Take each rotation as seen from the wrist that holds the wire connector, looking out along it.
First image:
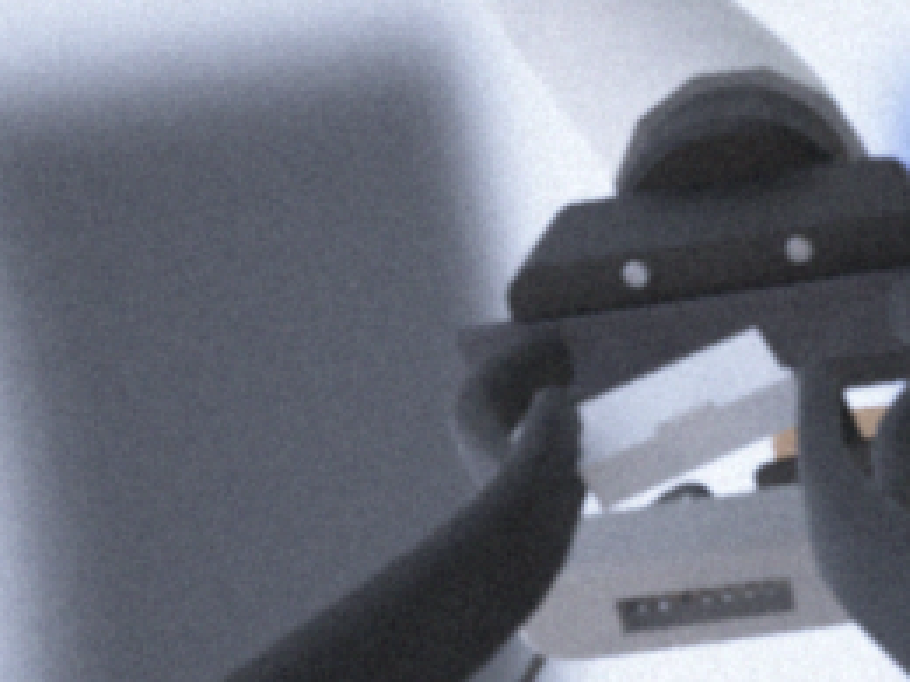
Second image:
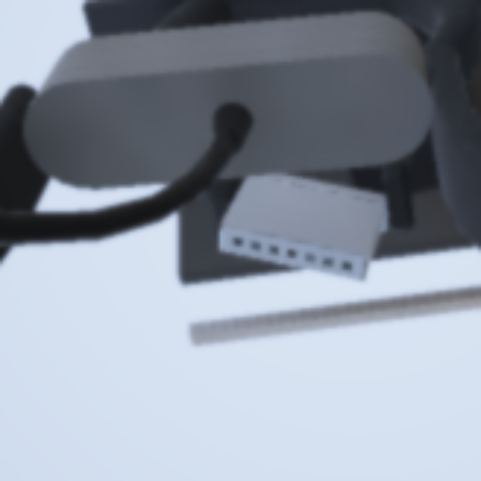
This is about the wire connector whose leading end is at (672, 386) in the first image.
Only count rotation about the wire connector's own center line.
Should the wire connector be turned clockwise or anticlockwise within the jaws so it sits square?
Clockwise

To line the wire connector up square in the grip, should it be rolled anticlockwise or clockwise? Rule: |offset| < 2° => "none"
Clockwise
